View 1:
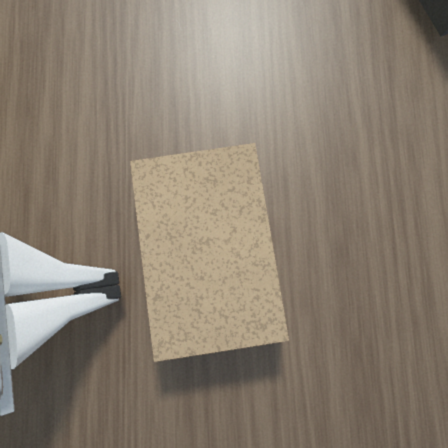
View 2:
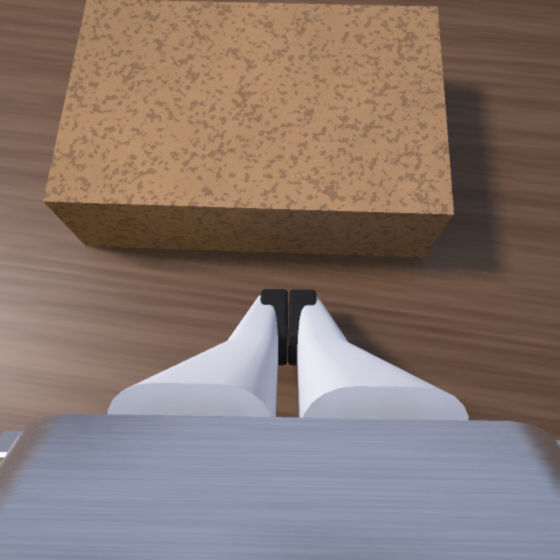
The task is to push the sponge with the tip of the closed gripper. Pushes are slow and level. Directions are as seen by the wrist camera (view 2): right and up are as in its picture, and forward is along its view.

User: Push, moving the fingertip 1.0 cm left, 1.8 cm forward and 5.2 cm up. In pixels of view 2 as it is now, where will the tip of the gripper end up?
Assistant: (254, 139)

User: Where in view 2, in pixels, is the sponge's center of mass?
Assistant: (257, 129)

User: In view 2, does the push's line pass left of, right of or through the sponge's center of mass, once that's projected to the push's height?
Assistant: Through it

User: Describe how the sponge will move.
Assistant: It slides along with almost no turn.
